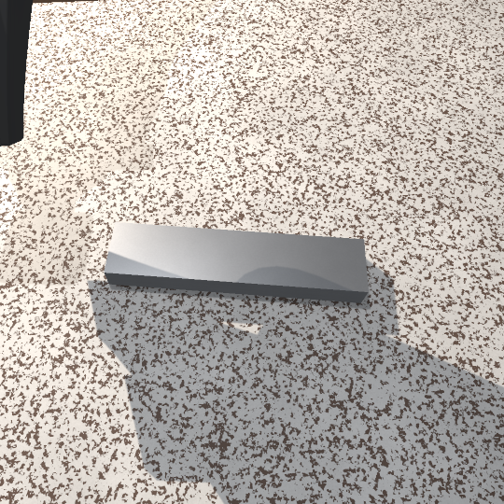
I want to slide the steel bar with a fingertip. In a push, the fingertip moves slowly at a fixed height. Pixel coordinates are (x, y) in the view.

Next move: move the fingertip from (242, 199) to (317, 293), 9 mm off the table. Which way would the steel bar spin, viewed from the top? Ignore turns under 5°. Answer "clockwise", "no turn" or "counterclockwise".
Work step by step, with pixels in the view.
In the view, it goes mostly down.
The center of mass is at (235, 261).
The push's line passes right of the center of mass.
Pushing down, right of the center of mass, turns it clockwise.
Answer: clockwise
